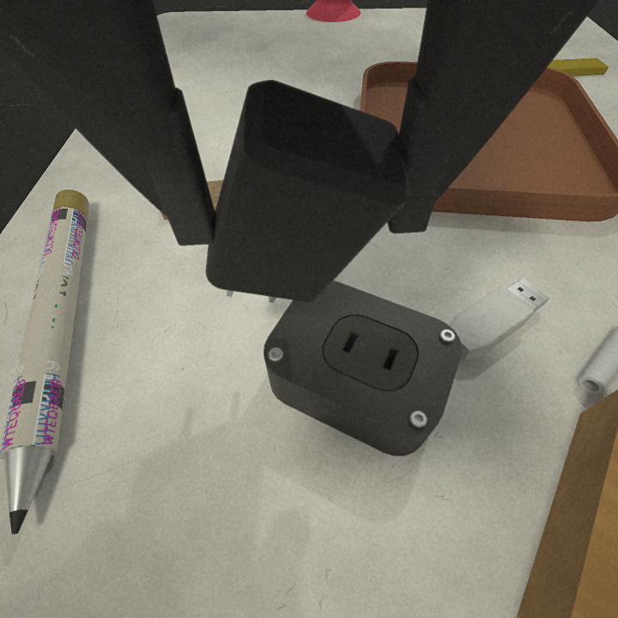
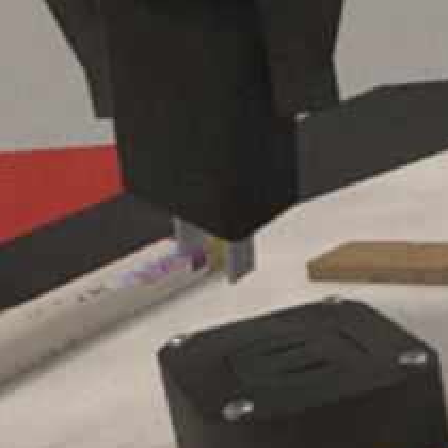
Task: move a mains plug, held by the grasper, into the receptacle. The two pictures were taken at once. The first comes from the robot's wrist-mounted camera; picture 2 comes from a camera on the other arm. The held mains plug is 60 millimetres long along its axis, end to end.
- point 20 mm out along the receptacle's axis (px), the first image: (379, 310)
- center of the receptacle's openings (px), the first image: (370, 350)
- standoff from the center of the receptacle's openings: 0.009 m
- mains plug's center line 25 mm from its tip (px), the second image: (207, 155)
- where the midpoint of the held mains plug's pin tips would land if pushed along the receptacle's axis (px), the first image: (254, 309)
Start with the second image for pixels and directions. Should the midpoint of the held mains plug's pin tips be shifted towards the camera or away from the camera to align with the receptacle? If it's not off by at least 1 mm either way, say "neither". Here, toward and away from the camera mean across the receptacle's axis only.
towards
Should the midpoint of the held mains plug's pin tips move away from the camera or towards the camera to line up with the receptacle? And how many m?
0.038 m towards
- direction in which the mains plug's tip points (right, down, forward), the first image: [-0.37, 0.40, 0.84]
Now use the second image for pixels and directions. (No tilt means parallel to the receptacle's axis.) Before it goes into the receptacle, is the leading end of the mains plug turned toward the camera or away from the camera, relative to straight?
away
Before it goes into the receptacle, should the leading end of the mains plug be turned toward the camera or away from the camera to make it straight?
toward
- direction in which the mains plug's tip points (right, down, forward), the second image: [-0.08, 0.78, 0.62]
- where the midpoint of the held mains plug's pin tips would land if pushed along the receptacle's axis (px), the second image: (226, 309)
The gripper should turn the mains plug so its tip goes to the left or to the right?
So the tip goes to the right.
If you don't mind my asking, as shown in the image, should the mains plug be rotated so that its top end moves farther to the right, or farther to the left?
Its top end should move 5.9° farther to the left.
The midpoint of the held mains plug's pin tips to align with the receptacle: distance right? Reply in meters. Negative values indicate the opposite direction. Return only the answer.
+0.010
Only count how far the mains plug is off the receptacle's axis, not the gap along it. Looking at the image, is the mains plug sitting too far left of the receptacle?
Yes
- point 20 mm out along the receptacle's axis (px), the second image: (272, 244)
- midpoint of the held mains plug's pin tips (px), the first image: (250, 290)
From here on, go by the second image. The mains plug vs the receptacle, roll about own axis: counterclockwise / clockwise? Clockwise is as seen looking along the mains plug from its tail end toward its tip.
counterclockwise
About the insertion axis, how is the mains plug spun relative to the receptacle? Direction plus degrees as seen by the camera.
CCW 30.8°
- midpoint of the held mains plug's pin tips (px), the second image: (216, 263)
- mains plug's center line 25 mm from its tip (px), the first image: (274, 246)
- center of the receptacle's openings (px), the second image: (294, 357)
